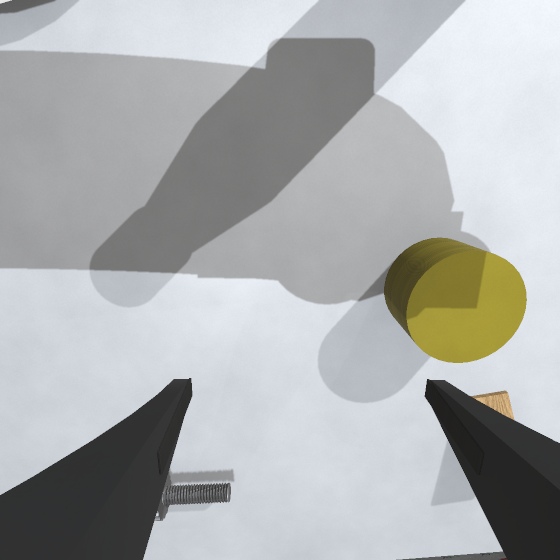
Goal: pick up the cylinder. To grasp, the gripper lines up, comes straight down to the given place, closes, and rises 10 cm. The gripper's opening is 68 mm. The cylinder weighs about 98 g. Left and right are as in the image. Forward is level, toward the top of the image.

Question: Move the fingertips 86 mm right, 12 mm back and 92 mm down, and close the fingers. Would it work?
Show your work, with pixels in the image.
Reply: Open fingertips: (388, 310) and (511, 310)
Their height above the table: 22 mm
Way in: clear.
The fingers overlap it by 17 mm from their tips.
Width at the pads: 58 mm
Once gripped, the pads press on it about 5° from head-on.
Weight: about 98 g
Center of mass: (448, 297), 7 mm horizontally from the middle of where it's gripped
The pads can hold that.
Answer: Yes
